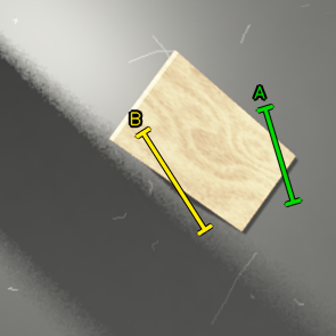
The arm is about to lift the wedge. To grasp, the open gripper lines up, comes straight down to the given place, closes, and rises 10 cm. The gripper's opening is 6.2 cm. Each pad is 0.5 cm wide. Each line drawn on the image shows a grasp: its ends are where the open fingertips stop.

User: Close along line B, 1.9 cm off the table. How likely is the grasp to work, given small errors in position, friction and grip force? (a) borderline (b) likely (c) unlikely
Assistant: c
